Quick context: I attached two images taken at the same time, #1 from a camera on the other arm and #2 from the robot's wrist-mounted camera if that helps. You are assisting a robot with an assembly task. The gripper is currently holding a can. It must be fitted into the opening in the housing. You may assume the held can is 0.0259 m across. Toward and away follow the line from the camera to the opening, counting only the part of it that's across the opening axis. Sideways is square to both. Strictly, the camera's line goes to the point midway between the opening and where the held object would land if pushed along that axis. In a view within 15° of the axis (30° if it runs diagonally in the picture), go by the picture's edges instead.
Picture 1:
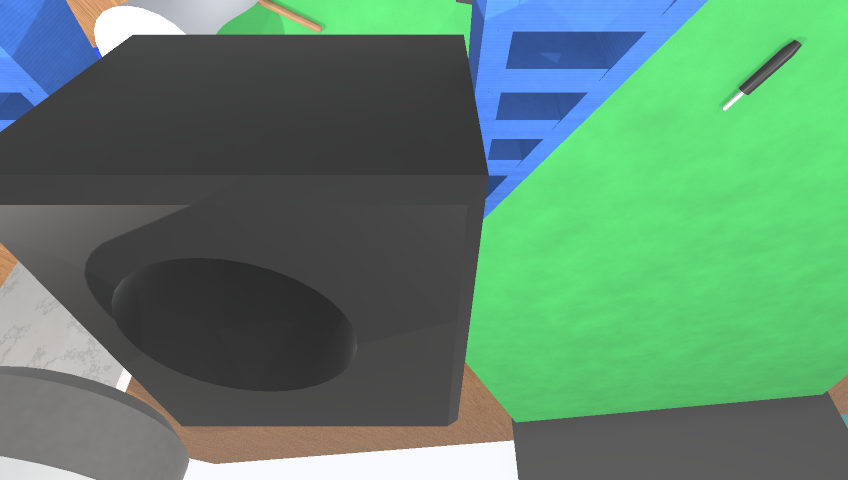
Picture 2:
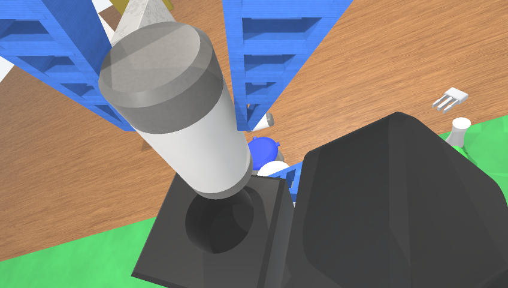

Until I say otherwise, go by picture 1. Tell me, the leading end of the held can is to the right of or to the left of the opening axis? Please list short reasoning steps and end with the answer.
Leading end at (67, 425), opening at (241, 337)
Gap along the axis ≈ 11.4 mm
Pushed straight in, it lands at (120, 334)
Its miss has a component of 111.2 px to the left
Scale that way ≈ 8.72 px/mm
Offset = 111.2 / 8.72 = 12.8 mm
=> left

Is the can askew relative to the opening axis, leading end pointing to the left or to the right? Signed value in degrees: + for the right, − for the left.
2

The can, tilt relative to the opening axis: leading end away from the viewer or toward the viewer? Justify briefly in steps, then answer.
If it were straight, the can would be seen about 72° from end-on
It's seen about 68° from end-on
Its back end leans 72 - 68 = 4° toward the viewer, so its leading end points away from the viewer
=> away

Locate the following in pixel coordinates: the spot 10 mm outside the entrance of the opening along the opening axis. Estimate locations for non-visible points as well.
(213, 414)

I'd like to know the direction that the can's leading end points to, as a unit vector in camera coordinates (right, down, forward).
[-0.02, -0.65, 0.76]

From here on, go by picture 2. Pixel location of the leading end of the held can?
(221, 169)

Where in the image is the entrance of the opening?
(218, 215)

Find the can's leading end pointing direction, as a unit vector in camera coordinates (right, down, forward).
[0.16, 0.50, 0.85]

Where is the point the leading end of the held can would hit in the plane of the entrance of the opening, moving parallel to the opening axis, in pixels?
(230, 182)

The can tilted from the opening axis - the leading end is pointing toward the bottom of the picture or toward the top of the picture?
up
